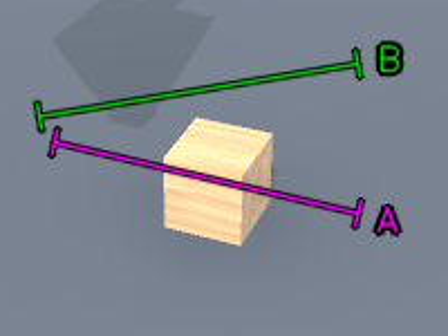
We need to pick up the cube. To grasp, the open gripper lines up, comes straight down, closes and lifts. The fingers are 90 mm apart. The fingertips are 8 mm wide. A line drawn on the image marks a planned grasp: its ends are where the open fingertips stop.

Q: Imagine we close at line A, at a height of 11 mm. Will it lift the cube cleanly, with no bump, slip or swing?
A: Yes.
